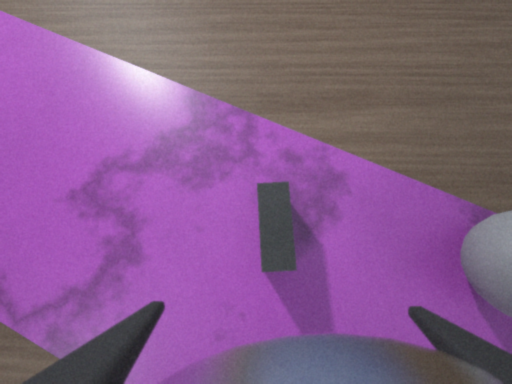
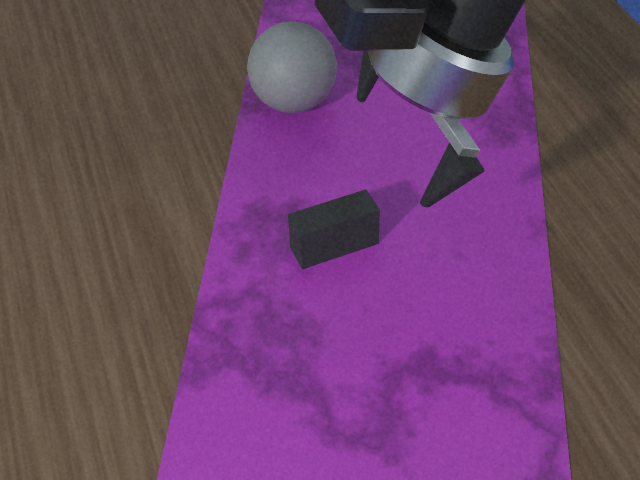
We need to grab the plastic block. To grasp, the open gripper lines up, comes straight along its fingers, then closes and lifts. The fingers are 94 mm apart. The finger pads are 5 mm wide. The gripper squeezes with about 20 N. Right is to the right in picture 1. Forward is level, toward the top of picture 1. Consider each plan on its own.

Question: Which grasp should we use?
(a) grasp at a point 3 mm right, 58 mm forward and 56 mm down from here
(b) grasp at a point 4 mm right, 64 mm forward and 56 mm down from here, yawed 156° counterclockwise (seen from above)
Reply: (a)
